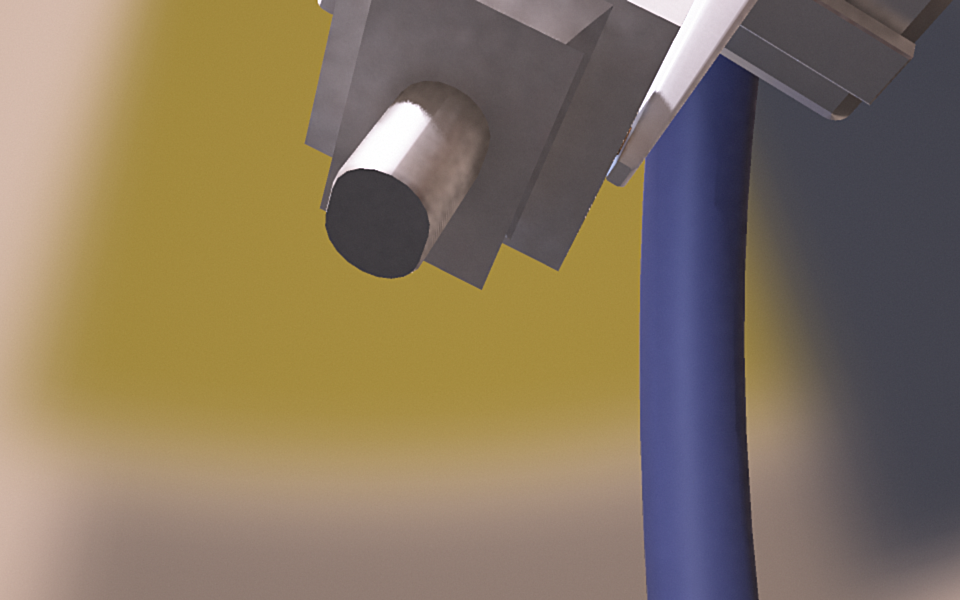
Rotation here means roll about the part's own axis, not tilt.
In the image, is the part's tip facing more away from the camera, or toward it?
toward
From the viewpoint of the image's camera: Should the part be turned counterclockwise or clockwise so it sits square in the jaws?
clockwise
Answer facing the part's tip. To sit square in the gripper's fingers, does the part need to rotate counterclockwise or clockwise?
clockwise
